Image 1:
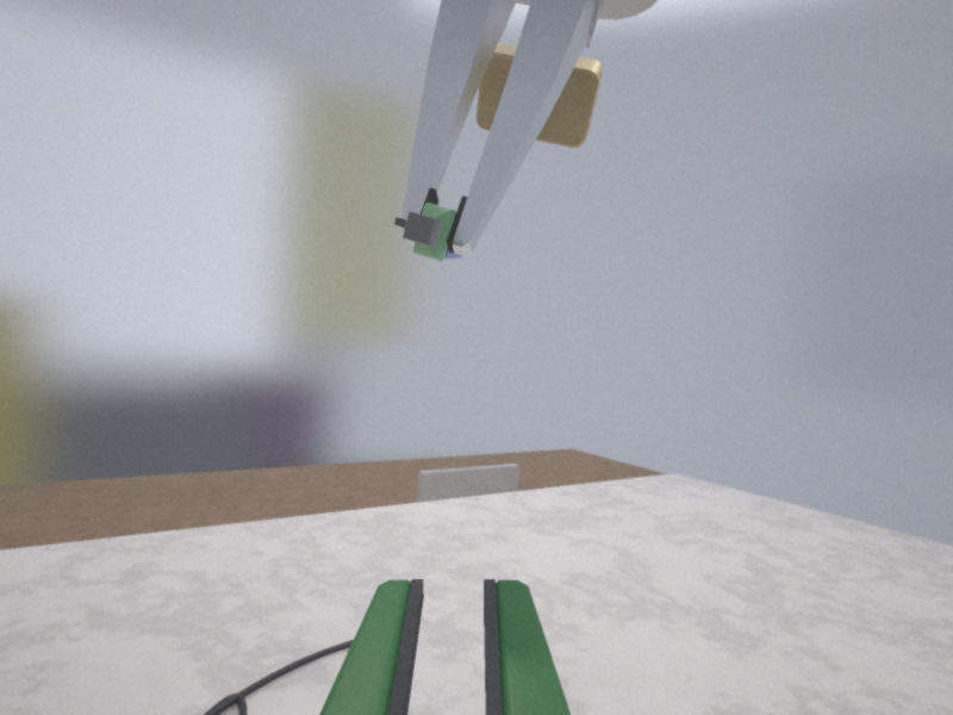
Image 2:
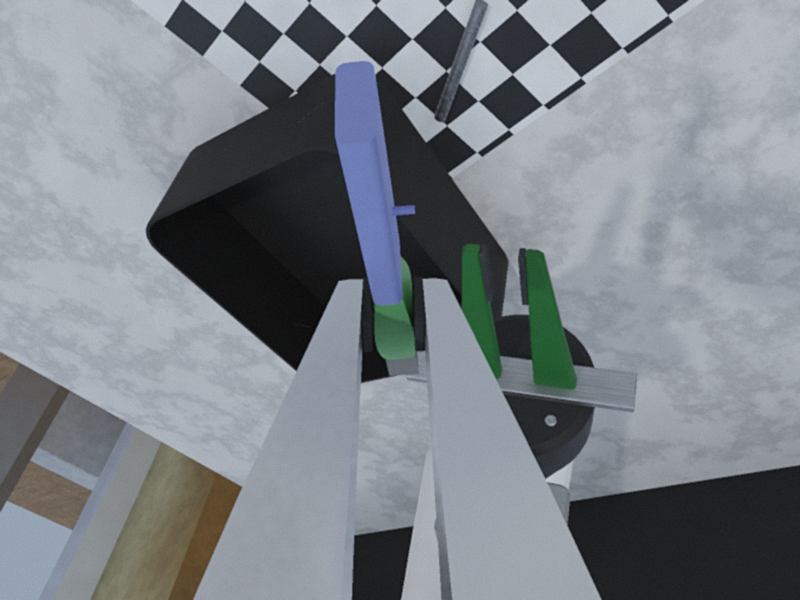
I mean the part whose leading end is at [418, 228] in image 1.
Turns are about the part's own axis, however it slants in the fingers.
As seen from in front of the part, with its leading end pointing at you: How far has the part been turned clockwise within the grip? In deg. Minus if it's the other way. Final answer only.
2
